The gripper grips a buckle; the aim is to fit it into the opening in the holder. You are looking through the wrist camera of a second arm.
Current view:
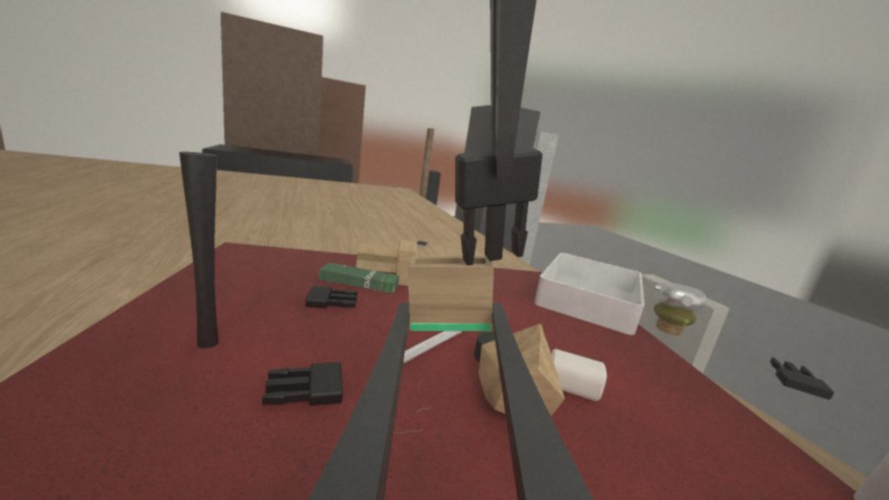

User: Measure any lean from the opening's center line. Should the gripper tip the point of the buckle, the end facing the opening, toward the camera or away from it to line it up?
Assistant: Toward the camera

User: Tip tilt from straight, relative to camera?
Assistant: 11° away from the camera.

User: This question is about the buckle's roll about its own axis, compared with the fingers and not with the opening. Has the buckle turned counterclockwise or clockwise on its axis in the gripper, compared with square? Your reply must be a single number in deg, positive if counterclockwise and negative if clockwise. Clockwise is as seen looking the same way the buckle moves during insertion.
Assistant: 17

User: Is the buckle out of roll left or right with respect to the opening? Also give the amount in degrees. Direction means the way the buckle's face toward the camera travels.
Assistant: Right, 17 degrees

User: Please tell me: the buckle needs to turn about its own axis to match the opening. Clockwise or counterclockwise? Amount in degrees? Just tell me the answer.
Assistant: Clockwise, 17 degrees
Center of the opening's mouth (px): [450, 261]
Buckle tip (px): [493, 257]
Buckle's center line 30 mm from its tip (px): [497, 183]
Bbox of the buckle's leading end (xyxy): [462, 250, 523, 265]
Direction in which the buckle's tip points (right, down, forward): [0.02, 0.88, 0.47]
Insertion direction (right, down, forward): [0.01, 0.96, 0.30]
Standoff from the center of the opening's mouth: 1 mm
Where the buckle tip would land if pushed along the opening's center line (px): [493, 261]
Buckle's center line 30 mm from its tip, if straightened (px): [495, 180]
